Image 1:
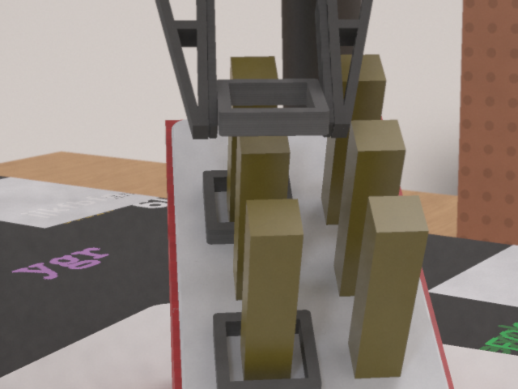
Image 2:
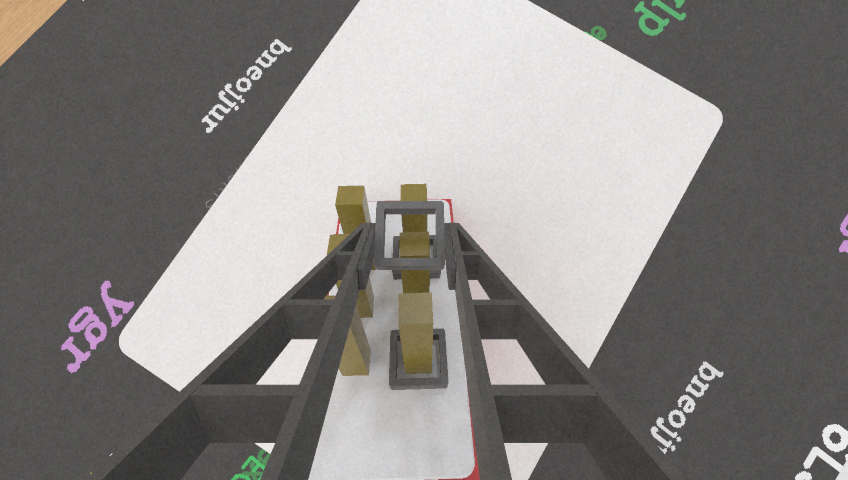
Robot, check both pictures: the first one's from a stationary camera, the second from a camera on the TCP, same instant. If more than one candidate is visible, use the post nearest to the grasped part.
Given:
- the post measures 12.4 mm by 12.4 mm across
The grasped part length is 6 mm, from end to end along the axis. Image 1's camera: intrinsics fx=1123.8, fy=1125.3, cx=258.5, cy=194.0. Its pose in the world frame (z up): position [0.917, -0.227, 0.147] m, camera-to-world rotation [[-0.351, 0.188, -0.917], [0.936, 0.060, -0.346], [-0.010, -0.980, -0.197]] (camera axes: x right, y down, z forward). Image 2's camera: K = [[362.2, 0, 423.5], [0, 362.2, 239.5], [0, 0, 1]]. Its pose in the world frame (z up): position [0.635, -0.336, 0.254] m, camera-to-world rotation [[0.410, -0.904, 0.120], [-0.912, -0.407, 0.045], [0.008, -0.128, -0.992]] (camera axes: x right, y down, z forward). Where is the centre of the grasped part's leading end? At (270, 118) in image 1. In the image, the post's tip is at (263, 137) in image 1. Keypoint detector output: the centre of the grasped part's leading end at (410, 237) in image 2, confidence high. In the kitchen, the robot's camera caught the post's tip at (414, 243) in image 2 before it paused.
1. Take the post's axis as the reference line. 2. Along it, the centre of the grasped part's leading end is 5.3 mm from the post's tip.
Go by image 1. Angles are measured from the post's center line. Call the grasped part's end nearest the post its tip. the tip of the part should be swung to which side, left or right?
left

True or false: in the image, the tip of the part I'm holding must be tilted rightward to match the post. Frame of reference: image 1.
False

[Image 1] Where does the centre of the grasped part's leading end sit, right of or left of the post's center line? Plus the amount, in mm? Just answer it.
right, 1 mm

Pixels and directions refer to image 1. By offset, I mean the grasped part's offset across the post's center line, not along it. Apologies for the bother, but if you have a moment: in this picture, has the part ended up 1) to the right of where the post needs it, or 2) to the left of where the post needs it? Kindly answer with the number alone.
1

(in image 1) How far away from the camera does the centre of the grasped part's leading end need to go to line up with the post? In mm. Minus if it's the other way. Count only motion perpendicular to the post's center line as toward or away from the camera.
-1

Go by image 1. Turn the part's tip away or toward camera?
away

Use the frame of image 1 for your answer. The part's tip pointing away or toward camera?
toward

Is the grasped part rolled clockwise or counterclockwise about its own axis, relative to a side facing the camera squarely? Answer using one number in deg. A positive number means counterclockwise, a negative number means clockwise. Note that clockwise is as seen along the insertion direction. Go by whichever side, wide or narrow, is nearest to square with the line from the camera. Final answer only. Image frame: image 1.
+4
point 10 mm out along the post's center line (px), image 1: (265, 106)
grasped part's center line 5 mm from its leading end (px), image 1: (270, 99)
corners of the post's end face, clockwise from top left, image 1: (237, 123), (285, 122), (290, 152), (241, 153)
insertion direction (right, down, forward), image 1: [-0.04, 0.74, 0.67]
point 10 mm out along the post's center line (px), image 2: (413, 228)
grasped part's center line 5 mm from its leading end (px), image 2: (409, 233)
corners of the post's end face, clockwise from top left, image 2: (399, 232), (428, 231), (430, 255), (399, 256)
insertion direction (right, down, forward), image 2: [0.01, 0.62, 0.79]
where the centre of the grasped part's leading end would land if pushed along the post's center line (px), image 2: (410, 245)
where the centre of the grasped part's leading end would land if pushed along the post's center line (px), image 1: (269, 134)
